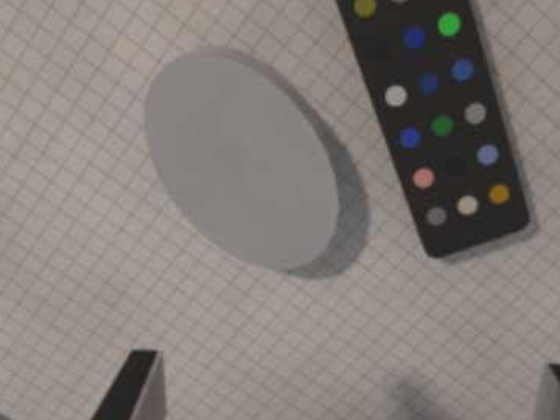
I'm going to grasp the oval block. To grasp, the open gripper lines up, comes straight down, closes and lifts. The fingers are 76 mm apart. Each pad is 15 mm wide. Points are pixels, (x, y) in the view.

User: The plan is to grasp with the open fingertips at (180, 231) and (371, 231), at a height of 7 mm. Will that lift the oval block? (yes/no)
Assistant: no
